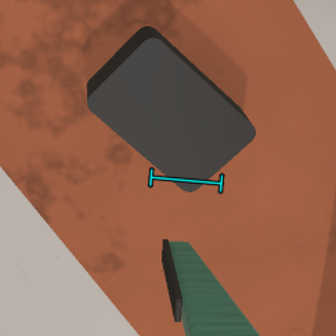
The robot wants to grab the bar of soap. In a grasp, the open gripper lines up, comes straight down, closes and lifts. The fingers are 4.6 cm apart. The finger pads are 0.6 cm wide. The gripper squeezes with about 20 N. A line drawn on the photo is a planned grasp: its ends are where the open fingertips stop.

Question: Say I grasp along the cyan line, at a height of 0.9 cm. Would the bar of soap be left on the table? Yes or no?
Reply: Yes
